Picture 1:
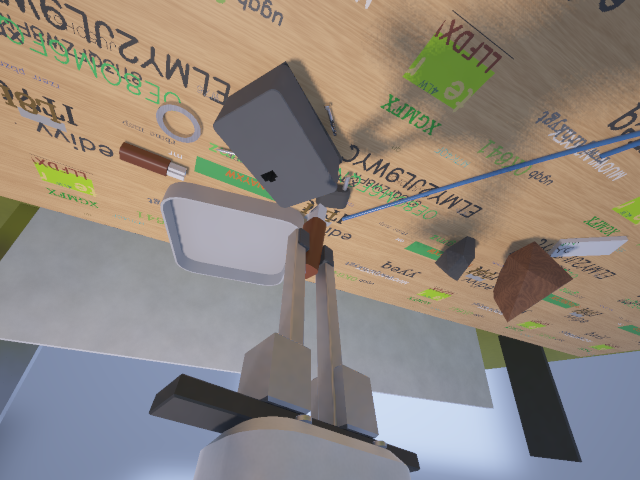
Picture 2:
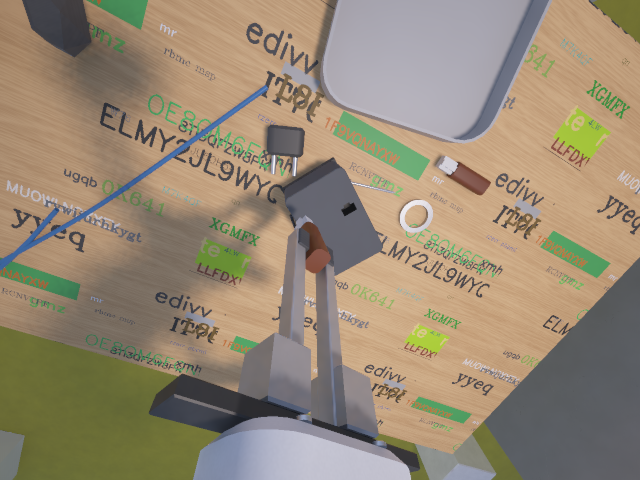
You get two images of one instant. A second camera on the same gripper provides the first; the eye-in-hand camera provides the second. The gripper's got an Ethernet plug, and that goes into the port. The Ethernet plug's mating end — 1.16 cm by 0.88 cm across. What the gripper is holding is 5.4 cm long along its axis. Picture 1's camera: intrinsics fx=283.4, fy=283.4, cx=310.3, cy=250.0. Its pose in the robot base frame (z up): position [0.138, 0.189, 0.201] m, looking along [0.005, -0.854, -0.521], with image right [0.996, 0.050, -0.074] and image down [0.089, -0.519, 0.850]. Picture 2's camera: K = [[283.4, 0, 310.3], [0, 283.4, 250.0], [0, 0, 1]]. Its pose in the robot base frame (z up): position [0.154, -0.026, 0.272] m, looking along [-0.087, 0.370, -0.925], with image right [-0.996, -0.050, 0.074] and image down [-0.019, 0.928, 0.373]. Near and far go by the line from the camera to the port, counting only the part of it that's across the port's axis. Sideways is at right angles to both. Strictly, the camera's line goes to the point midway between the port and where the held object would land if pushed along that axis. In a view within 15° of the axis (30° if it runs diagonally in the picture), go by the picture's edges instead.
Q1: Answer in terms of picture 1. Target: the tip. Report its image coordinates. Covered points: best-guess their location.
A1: [318, 209]
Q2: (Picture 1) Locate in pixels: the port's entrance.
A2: [269, 176]
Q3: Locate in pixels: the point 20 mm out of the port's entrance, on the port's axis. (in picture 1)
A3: [263, 193]
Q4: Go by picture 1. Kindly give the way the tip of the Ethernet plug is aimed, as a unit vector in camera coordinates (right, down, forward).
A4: [0.17, -0.77, 0.62]
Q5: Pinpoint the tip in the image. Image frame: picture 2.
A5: [303, 223]
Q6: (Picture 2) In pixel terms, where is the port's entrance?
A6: [349, 209]
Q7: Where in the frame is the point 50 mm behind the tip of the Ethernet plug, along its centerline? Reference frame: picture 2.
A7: [315, 257]
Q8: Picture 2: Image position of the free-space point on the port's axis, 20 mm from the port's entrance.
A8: [355, 217]
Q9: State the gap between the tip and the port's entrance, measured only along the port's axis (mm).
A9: 30.9 mm
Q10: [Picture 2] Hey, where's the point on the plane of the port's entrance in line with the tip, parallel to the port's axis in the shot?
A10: [300, 210]
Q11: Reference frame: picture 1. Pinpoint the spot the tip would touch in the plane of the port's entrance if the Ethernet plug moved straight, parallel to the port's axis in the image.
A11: [322, 180]
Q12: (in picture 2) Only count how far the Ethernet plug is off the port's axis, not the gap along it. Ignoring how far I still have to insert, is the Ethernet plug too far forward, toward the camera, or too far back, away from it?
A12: It's too far forward.
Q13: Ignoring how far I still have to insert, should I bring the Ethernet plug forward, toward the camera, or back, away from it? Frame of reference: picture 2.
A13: I should bring it back.
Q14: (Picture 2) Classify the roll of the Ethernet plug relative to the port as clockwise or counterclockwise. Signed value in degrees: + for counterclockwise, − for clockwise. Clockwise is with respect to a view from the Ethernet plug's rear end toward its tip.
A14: 20
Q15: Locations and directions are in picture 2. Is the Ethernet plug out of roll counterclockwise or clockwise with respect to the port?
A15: counterclockwise
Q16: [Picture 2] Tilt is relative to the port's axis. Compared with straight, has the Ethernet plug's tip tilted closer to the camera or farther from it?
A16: Closer to the camera.
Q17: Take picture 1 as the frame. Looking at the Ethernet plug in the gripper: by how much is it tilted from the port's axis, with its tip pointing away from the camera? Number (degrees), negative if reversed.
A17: 3
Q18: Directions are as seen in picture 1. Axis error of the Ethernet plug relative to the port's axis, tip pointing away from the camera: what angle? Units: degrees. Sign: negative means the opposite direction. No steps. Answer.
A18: 3
